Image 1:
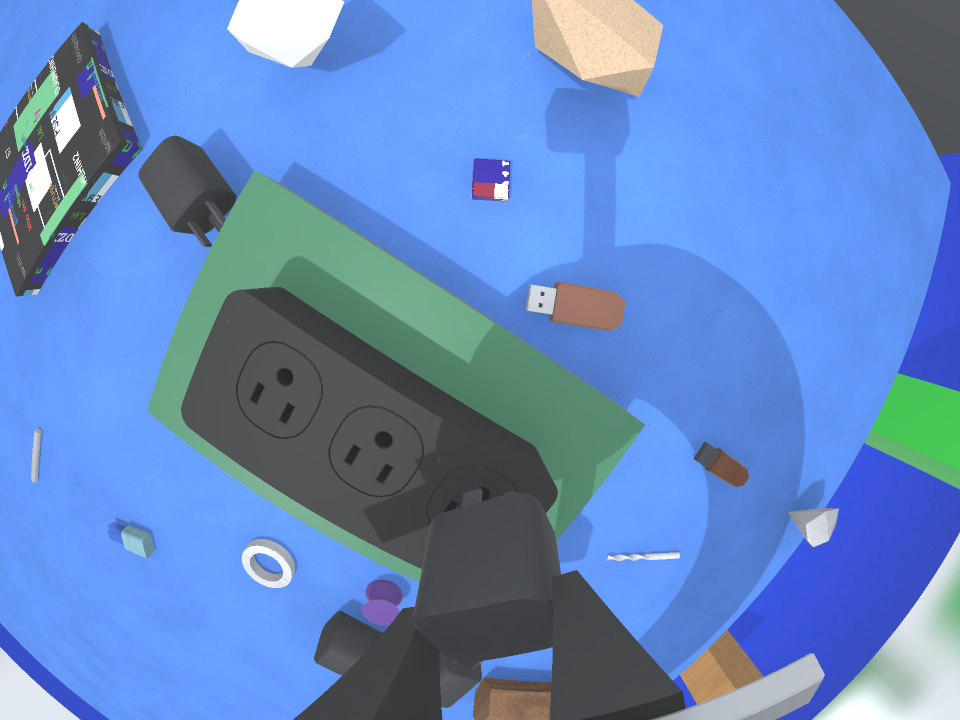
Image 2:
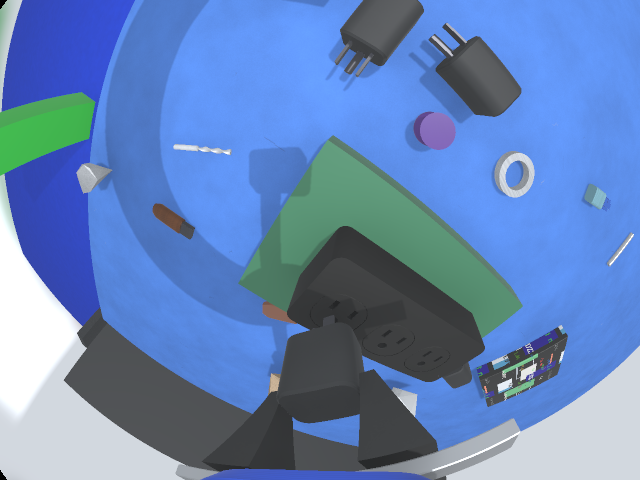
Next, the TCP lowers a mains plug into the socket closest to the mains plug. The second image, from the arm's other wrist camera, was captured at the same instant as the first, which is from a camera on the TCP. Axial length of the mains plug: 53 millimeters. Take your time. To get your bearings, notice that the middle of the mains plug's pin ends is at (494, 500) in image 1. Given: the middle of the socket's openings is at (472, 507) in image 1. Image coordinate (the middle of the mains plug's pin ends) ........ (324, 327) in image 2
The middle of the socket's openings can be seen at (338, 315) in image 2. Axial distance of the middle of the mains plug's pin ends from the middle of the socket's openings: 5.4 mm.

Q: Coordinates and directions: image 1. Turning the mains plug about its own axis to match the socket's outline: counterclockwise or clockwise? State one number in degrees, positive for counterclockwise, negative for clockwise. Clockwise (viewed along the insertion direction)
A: 33
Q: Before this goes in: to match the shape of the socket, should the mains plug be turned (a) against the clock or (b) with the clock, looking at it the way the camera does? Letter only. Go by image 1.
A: a
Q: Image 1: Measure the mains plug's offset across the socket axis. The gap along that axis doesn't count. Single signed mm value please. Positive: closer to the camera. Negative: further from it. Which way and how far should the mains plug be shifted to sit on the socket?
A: -4.6
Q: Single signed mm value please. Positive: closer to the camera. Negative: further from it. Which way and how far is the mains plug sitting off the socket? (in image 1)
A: 4.6
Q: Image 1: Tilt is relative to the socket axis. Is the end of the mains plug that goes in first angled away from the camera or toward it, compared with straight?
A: toward
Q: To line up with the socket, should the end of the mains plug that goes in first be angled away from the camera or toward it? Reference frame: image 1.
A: away
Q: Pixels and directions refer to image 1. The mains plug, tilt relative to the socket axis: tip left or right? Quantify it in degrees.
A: Right, 8°
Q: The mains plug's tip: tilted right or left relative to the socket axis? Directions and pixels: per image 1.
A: Right
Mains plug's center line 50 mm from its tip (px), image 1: (491, 624)
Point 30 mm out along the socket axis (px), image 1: (479, 558)
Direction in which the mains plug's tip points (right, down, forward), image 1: [0.01, -0.34, 0.94]
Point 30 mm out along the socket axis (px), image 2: (332, 358)
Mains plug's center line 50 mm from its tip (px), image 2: (323, 400)
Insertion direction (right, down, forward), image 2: [0.14, -0.49, 0.86]
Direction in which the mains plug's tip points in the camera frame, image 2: [0.01, -0.34, 0.94]
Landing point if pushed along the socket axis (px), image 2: (326, 320)
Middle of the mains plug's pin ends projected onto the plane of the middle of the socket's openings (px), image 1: (492, 493)
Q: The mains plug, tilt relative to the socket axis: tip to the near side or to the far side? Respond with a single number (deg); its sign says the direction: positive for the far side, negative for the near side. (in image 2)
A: 10
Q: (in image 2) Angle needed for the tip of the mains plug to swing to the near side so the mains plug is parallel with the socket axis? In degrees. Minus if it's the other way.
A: 10
